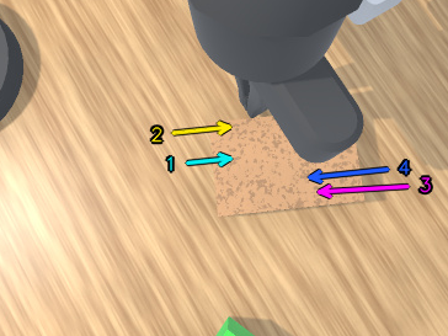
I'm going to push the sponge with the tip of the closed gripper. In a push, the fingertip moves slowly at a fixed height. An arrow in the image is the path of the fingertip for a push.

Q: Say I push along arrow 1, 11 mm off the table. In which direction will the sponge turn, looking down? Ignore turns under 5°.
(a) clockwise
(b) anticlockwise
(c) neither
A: c
